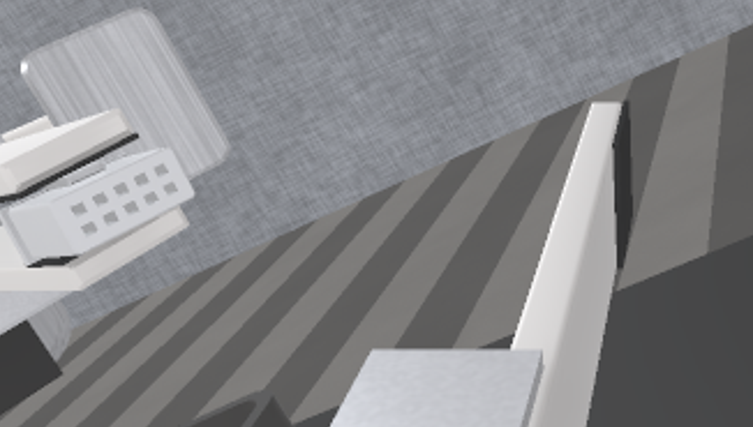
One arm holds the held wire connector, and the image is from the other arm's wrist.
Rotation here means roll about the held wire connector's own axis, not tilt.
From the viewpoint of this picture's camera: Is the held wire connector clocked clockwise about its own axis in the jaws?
yes

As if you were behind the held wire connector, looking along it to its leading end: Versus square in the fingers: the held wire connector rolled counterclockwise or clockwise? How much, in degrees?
counterclockwise, 3°

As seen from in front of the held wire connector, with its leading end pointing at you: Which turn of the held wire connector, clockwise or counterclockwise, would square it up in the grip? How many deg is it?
counterclockwise, 3°
